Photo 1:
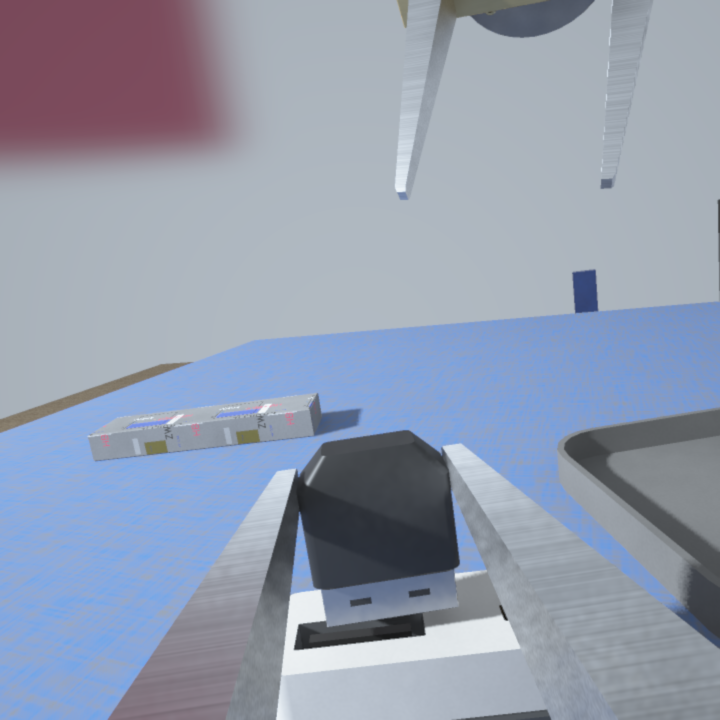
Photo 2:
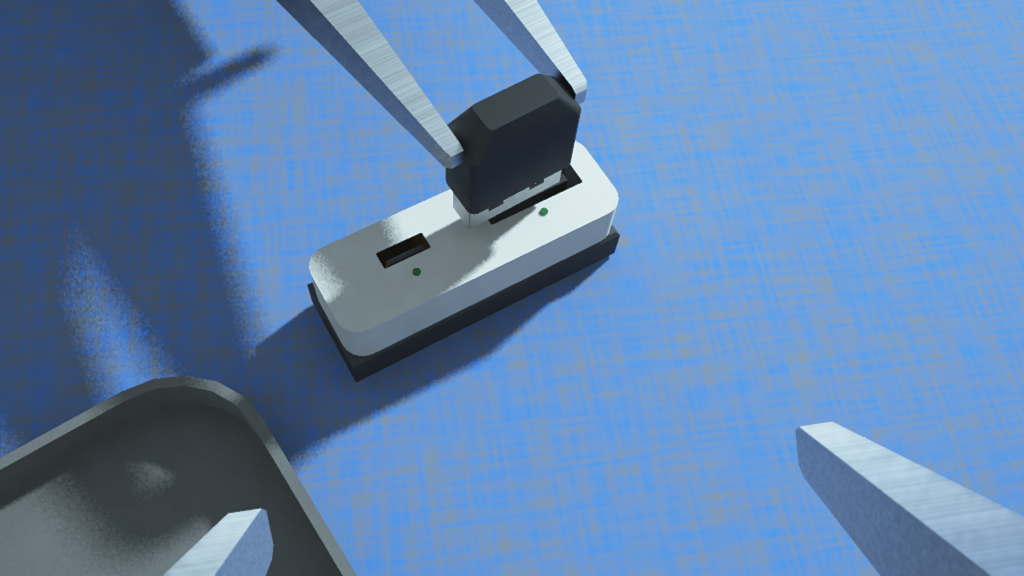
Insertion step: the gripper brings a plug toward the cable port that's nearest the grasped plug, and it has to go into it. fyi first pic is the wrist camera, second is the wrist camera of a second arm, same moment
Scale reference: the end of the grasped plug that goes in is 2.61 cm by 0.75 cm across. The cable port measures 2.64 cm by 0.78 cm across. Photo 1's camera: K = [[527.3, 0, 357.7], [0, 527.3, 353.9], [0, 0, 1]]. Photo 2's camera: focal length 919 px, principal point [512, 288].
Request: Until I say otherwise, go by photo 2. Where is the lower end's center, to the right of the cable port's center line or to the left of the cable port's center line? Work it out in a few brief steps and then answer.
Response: Lower end at [506, 194], cable port at [530, 191]
Gap along the axis ≈ 4.3 mm
Pushed straight in, it lands at [505, 204]
Its miss has a component of 22.6 px to the left
Scale that way ≈ 4.07 px/mm
Offset = 22.6 / 4.07 = 5.6 mm
Final answer: Left
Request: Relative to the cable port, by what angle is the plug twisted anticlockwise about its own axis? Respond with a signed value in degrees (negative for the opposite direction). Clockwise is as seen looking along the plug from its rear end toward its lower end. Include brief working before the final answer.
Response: Across its lower end, its midline runs from [460, 218] to [551, 171]
Matched to the cable port, that would run from [459, 216] to [552, 173]
So it's rolled about 3° anticlockwise
Final answer: 3
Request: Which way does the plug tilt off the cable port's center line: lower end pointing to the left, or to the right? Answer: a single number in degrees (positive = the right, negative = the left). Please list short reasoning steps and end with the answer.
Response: Lower end at [506, 194]
30 mm back along its center line: [514, 116]
If it were straight, that would be at [514, 116]
The difference has a component of 0.0 px to the left
At about 4.73 px/mm, that's 0.0 / 4.73 = 0.0 mm
Its rear end leans asin(0.0 / 30) = 0° that way
Final answer: 0
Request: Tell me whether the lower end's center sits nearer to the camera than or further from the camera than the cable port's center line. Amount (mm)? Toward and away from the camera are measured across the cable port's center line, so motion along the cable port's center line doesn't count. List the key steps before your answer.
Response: Photo 2: lower end at [506, 194], cable port at [530, 191]
Photo 1: lower end at [391, 605], cable port at [359, 629]
Let g be the gap along the axis, d the offset away from photo 2's camera, and s the offset to the right in photo 2
s ≈ -5.6 mm
In photo 2 it looks -1.4 mm out along the axis: 0.55 g + 0.83 d + 0.02 s = -1.4
In photo 1 it looks 3.1 mm out along the axis: 0.79 g - 0.44 d + 0.42 s = 3.1
Solving: g = 4.4 mm, d = -4.5 mm
Final answer: Nearer, 4.5 mm
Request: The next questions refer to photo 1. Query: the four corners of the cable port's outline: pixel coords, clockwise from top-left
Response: [298, 623], [422, 609], [426, 635], [293, 650]
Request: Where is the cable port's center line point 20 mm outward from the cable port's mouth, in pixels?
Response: [344, 540]
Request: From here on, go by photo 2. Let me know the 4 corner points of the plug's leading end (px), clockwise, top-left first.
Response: [452, 207], [542, 160], [559, 181], [469, 230]
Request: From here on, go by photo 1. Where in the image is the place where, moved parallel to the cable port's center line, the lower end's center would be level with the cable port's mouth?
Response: [394, 624]
